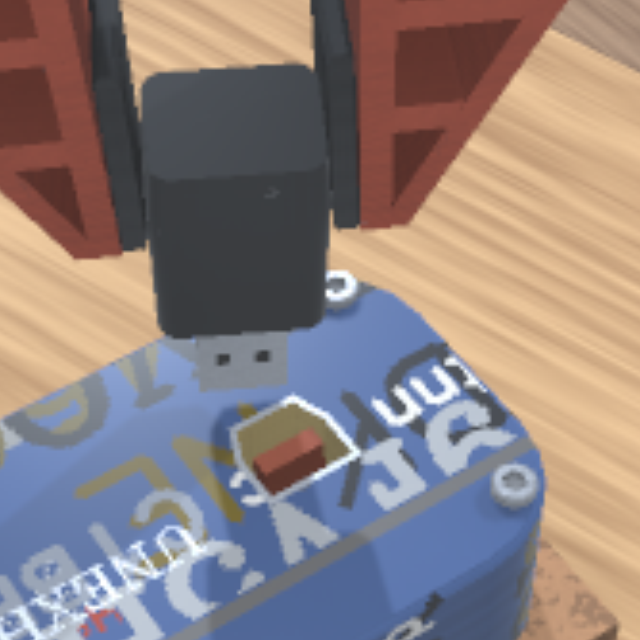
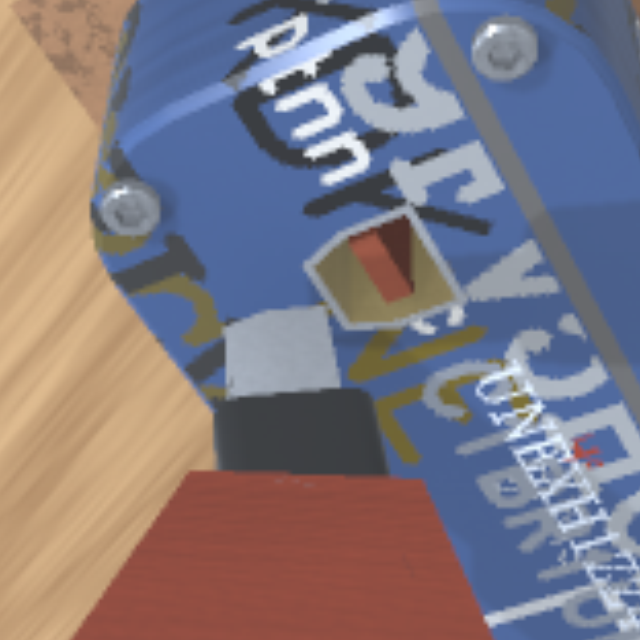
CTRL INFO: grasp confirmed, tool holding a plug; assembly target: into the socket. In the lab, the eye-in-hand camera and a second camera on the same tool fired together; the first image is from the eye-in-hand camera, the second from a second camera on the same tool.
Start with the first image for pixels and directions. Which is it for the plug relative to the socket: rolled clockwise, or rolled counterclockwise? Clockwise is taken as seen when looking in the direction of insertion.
Clockwise
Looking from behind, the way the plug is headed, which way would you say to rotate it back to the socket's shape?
Counterclockwise.
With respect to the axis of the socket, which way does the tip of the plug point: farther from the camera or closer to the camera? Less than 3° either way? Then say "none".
Farther
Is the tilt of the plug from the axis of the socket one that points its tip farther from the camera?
Yes
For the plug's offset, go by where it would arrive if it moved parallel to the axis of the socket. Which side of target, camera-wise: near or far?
Far.
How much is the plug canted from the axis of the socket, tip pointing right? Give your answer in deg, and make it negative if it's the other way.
-2.1
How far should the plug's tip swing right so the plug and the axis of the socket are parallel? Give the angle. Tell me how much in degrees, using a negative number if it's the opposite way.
2.1
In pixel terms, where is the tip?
(240, 355)
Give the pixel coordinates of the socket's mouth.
(288, 445)
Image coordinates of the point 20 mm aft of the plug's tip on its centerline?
(236, 231)
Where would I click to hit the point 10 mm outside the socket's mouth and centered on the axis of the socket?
(283, 377)
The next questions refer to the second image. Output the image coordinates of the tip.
(274, 350)
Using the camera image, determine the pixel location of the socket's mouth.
(381, 276)
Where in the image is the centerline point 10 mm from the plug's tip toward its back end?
(290, 444)
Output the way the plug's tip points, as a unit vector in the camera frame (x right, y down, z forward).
[-0.08, -0.72, 0.69]
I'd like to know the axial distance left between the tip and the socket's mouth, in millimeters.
4.3
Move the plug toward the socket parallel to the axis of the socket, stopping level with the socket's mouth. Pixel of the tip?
(277, 311)
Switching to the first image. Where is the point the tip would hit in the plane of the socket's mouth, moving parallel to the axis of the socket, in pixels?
(243, 384)
